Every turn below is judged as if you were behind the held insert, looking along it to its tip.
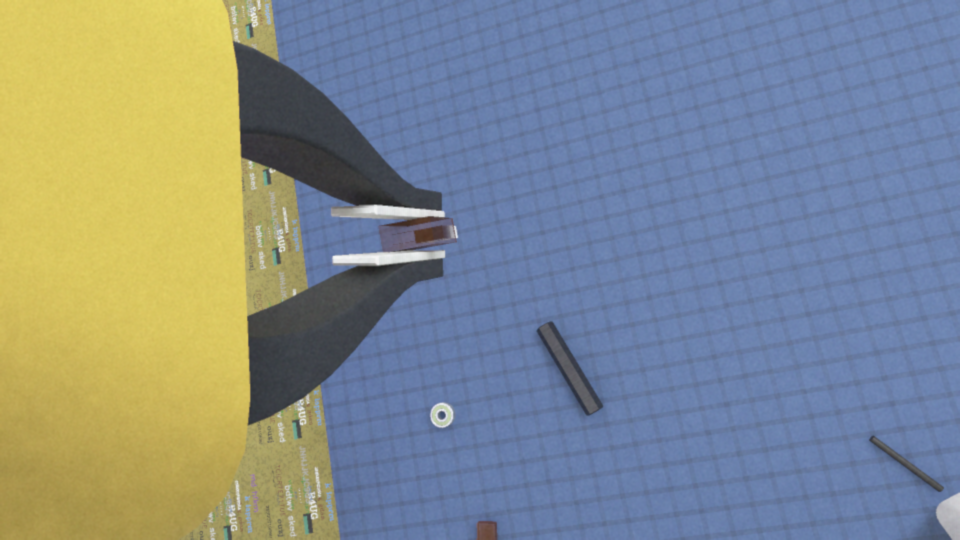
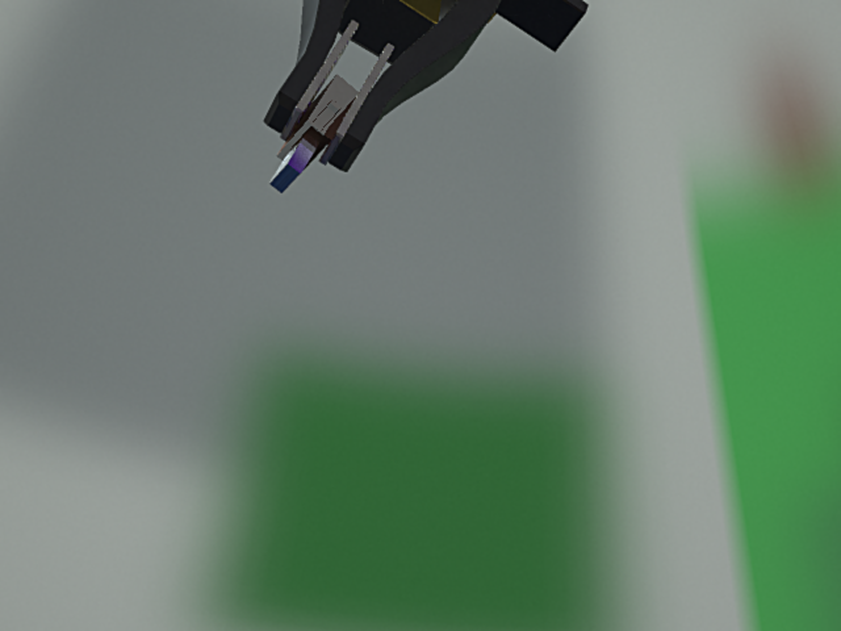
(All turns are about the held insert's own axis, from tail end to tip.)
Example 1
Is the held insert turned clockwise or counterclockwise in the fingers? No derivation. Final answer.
Counterclockwise
